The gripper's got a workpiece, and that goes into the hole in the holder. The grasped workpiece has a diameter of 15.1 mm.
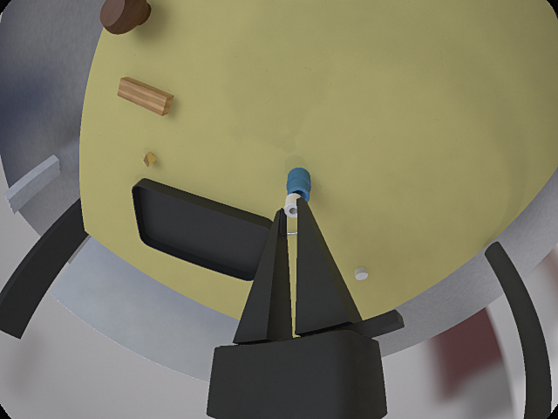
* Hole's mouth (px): (298, 197)
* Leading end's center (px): (294, 200)
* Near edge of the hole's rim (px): (298, 191)
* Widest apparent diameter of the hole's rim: 15 px
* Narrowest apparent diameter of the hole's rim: 13 px
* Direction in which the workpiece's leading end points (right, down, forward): [0.10, -0.59, 0.80]
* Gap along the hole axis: 22.2 mm
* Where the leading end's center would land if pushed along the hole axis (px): (294, 187)

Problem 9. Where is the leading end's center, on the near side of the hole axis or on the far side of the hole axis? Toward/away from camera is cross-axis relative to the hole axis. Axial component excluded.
Near side
